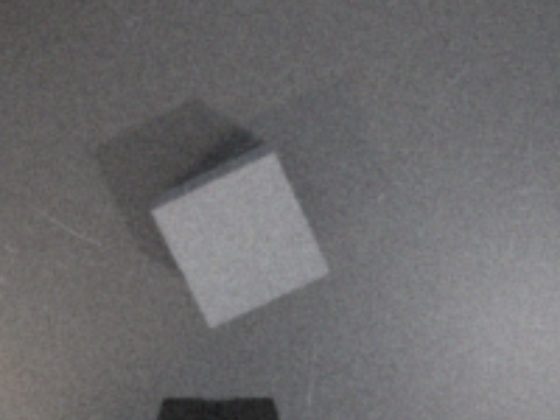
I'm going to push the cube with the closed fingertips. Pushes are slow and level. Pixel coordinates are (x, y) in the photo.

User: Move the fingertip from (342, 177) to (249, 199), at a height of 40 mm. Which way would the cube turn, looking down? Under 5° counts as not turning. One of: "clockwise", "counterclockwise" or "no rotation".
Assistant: counterclockwise
